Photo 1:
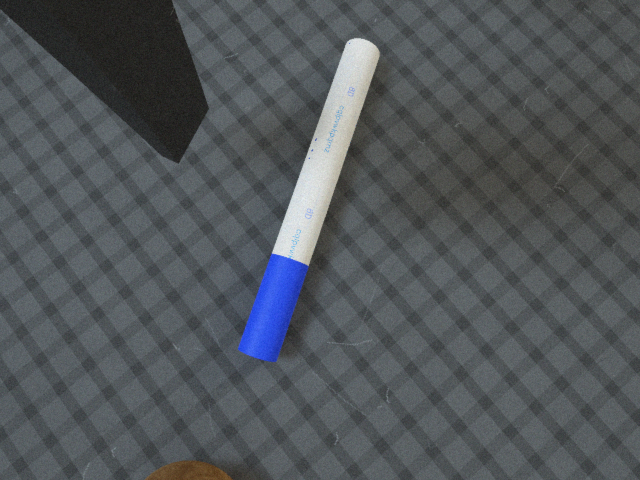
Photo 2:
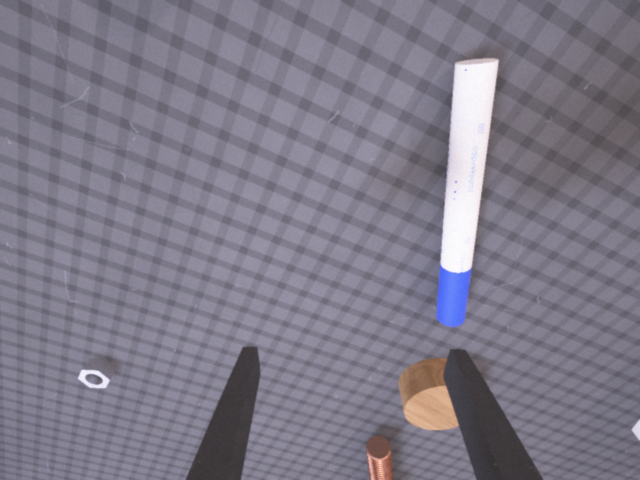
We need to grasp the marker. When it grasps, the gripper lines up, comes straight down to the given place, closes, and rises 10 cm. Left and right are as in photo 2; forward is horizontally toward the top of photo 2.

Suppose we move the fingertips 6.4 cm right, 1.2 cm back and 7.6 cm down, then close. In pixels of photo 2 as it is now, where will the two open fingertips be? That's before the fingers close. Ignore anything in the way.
(398, 263) and (518, 264)

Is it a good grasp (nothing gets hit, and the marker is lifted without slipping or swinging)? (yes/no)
yes

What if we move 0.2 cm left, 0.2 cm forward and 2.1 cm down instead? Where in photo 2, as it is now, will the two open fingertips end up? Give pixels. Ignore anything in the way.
(262, 312) and (428, 314)
